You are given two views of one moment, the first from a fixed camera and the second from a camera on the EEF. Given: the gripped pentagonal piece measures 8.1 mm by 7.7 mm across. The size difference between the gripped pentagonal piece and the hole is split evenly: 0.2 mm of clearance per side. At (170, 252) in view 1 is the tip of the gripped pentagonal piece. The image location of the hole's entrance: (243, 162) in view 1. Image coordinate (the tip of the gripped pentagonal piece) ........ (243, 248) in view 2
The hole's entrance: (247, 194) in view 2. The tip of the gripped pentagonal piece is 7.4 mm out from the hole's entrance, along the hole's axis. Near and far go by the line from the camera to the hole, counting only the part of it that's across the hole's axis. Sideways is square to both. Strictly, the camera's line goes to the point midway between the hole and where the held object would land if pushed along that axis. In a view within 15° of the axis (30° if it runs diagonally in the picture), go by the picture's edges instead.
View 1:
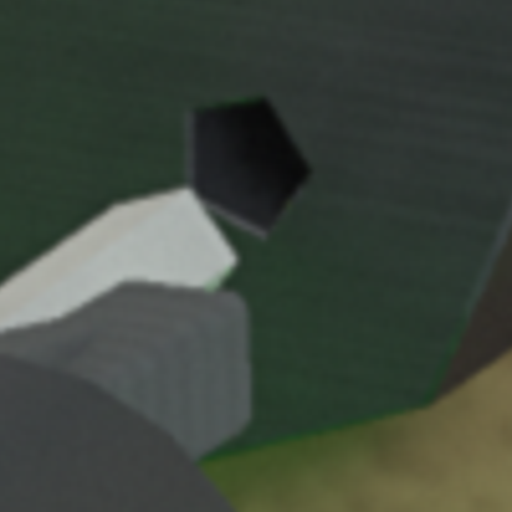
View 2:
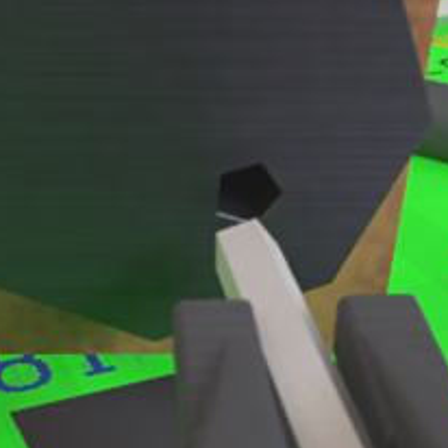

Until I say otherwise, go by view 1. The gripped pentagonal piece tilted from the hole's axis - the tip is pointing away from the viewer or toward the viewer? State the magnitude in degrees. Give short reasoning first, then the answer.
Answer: Tip at (170, 252)
10 mm back along its center line: (101, 302)
If it were straight, that would be at (87, 300)
The difference has a component of 10.6 px toward the viewer
At about 14.26 px/mm, that's 10.6 / 14.26 = 0.7 mm
Its tail end leans asin(0.7 / 10) = 4° that way, so its tip points away from the viewer
Final answer: 4° away

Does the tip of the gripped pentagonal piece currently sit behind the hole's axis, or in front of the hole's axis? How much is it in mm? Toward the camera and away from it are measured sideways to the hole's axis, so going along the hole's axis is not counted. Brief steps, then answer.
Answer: View 1: tip at (170, 252), hole at (243, 162)
View 2: tip at (243, 248), hole at (247, 194)
Let g be the gap along the axis, d the offset away from view 1's camera, and s the offset downward in view 1
s ≈ 2.4 mm
In view 1 it looks 6.4 mm out along the axis: 0.54 g + 0.84 d - 0.01 s = 6.4
In view 2 it looks -2.1 mm across the axis (right is positive): -0.96 d + 0.29 s = -2.1
Solving: g = 7.4 mm, d = 2.9 mm
Final answer: 2.9 mm behind

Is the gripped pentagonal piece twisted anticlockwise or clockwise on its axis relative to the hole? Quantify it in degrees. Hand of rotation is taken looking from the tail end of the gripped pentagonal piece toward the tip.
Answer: 2° anticlockwise
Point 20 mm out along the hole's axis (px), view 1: (81, 255)
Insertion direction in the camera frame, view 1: [0.45, -0.28, 0.84]
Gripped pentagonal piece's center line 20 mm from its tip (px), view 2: (282, 340)
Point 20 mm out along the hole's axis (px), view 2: (269, 275)
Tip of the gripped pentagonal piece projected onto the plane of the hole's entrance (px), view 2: (237, 220)
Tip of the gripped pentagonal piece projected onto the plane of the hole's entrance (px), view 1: (228, 218)
